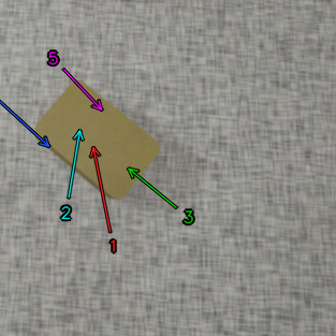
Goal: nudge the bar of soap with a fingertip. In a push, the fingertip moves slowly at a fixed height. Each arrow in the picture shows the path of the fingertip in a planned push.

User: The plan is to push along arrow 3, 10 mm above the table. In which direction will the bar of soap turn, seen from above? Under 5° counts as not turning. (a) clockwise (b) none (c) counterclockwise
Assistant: b
